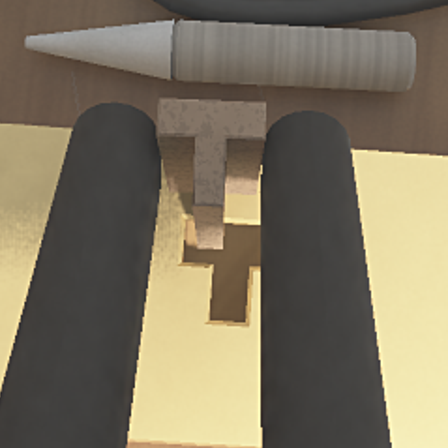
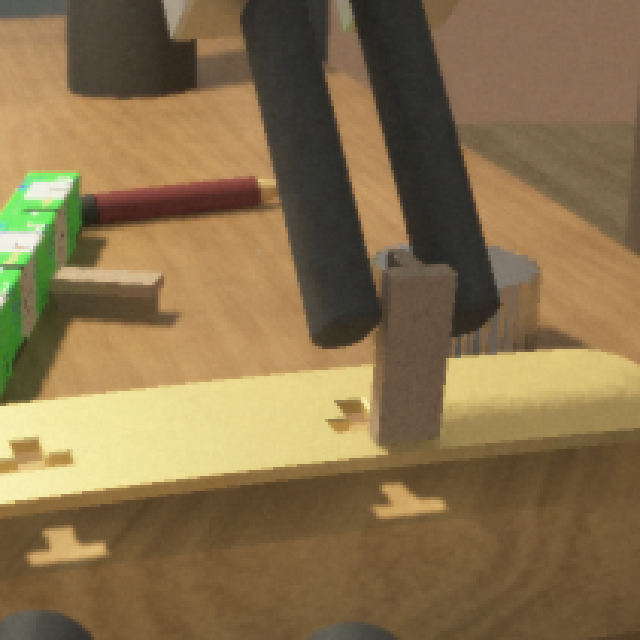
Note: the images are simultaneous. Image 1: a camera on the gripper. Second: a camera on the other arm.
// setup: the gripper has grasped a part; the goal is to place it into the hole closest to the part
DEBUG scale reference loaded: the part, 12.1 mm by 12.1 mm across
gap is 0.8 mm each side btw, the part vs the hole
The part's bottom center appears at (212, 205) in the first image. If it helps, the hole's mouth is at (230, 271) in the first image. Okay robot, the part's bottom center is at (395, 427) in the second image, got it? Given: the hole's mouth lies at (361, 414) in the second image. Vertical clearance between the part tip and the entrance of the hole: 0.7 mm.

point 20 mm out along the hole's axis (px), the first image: (231, 267)
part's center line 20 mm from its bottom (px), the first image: (211, 175)
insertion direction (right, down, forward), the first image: [-0.06, 0.11, 0.99]
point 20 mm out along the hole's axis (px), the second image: (365, 312)
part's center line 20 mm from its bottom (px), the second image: (404, 327)
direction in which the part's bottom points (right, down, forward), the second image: [-0.05, 0.78, 0.62]
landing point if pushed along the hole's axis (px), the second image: (394, 430)
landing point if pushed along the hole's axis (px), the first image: (212, 206)

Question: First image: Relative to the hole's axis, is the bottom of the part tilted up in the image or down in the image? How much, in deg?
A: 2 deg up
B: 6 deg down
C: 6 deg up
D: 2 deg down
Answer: B

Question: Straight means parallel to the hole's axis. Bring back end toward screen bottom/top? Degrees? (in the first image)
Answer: Toward screen bottom, 6°

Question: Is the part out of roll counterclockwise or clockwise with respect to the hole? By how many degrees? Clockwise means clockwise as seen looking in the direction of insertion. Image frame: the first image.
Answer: 2 deg counterclockwise

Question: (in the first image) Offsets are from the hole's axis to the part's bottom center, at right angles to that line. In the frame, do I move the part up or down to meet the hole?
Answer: down

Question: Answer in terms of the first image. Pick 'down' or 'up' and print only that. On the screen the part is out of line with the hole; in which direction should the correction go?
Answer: down

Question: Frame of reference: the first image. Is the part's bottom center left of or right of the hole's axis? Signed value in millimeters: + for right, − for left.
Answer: -2.6

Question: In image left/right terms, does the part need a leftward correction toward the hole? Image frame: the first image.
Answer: No

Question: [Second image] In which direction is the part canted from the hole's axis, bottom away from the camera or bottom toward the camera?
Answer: away

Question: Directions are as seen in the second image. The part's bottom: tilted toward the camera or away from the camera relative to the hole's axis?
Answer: away

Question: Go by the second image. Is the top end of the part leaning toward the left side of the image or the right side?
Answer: Right side

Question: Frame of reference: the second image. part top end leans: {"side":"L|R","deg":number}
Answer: {"side":"R","deg":2}
